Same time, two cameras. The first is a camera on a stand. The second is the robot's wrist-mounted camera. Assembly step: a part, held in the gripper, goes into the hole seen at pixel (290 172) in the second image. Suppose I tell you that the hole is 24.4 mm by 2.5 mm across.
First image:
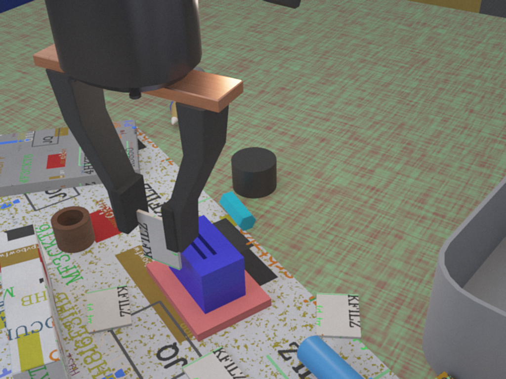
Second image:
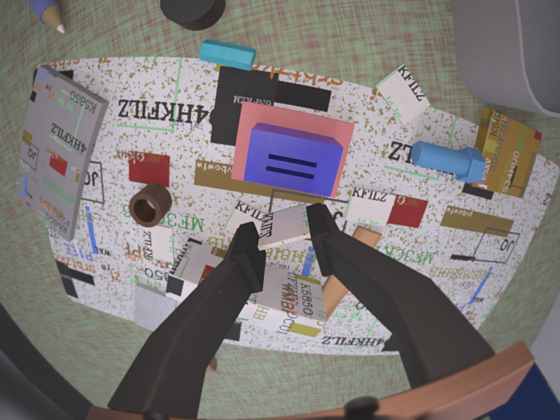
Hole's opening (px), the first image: [195, 246]
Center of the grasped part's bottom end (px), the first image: [162, 262]
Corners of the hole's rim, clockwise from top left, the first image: [183, 235], [187, 234], [207, 257], [203, 259]
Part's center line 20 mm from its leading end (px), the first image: [158, 234]
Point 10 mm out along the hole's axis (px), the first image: [193, 233]
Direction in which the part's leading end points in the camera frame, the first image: [0.03, 0.81, 0.59]
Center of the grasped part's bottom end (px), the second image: [285, 210]
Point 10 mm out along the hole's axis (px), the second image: [290, 178]
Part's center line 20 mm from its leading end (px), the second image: [285, 228]
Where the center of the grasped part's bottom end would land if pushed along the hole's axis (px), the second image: [285, 210]
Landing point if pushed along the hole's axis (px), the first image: [162, 262]
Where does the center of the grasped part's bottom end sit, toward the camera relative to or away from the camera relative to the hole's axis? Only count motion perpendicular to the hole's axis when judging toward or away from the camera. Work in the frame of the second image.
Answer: Away
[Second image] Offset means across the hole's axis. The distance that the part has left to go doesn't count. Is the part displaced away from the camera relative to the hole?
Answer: Yes
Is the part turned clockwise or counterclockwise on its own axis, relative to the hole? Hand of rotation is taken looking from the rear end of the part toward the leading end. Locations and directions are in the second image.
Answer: Counterclockwise
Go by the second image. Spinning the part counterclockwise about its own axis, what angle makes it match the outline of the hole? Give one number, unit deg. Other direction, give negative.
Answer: -28.4
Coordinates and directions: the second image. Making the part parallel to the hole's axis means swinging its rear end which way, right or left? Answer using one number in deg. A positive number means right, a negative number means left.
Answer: 0.0
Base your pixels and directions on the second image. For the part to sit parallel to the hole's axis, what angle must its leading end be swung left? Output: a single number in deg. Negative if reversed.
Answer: 0.0
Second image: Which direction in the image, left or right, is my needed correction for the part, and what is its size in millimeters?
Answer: Right, 3.0 mm
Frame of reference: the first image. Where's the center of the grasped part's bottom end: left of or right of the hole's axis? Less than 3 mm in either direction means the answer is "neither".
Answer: Left
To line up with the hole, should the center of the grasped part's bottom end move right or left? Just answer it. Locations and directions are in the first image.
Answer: Right
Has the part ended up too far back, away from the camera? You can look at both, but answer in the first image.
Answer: No
